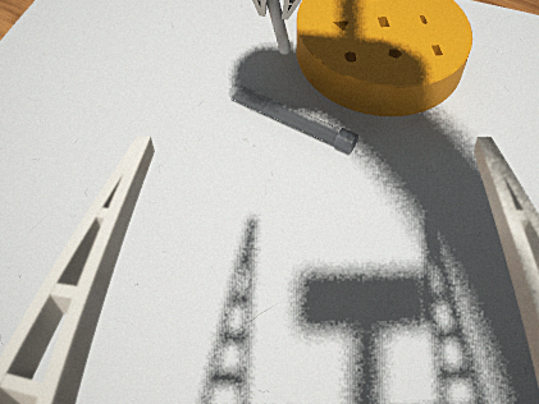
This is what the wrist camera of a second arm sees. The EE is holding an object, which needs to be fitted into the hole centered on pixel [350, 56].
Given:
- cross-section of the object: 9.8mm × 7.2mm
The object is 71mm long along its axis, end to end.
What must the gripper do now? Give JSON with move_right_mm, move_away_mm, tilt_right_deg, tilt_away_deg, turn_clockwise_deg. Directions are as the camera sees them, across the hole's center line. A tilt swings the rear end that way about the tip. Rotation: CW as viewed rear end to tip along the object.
{"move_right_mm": 43.8, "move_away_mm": 6.7, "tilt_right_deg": 10, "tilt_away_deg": 2, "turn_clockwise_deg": -11}
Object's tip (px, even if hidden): x=285, y=49
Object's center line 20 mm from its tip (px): x=279, y=27
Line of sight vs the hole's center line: 46 degrees
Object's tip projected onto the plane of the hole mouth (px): x=285, y=60
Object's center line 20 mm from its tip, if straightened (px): x=285, y=26
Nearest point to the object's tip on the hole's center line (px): x=351, y=46
